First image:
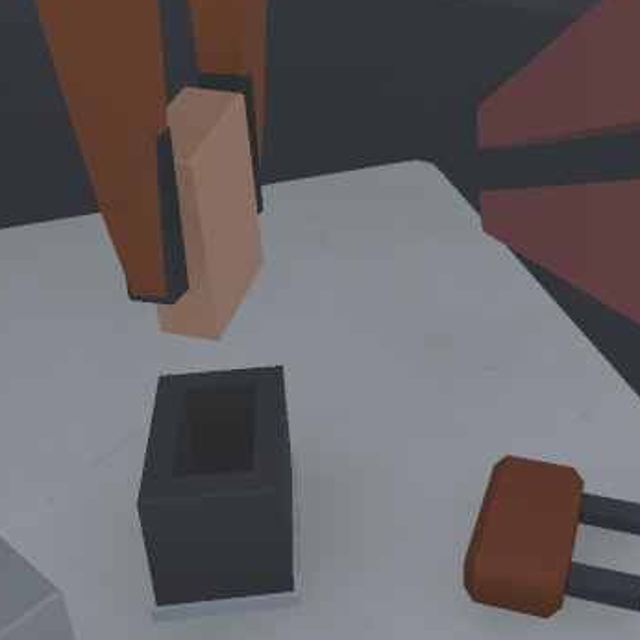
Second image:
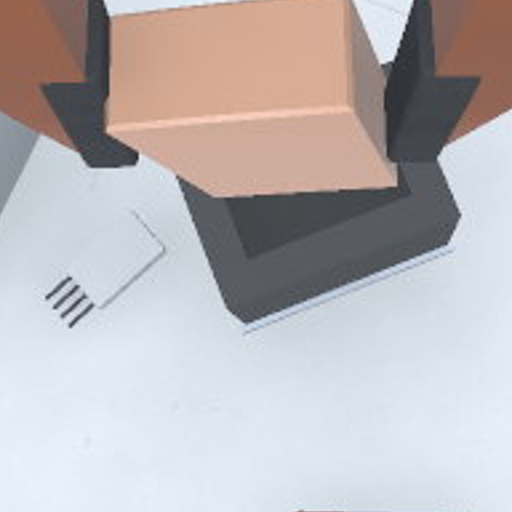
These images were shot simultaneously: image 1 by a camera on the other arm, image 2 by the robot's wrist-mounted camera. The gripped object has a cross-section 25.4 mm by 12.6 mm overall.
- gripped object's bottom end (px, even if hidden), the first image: (214, 297)
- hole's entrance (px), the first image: (216, 427)
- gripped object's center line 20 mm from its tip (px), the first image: (202, 222)
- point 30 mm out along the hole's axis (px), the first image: (201, 318)
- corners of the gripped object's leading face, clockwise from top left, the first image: (211, 258), (260, 265), (218, 341), (165, 332)
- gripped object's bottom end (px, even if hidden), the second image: (304, 148)
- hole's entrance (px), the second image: (311, 180)
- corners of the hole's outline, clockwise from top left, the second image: (212, 167), (374, 104), (412, 194), (247, 259)
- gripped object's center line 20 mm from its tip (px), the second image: (273, 114)
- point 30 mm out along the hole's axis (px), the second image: (302, 134)
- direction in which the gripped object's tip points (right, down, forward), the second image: [0.19, 0.06, 0.98]
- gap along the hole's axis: 35.5 mm
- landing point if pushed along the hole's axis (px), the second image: (315, 200)
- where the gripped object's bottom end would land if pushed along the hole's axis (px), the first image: (231, 428)
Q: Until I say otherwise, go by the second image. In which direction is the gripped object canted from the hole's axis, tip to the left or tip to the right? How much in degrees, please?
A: 8° right
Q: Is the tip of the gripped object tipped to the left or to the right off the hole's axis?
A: right
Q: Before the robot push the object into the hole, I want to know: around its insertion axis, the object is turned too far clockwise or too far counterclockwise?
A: Too far clockwise
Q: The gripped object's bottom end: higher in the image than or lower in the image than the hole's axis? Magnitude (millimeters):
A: 3.4 mm lower
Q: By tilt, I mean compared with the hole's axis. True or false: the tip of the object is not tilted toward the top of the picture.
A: False
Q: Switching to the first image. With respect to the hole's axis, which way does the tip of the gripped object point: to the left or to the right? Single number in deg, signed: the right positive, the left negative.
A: 1
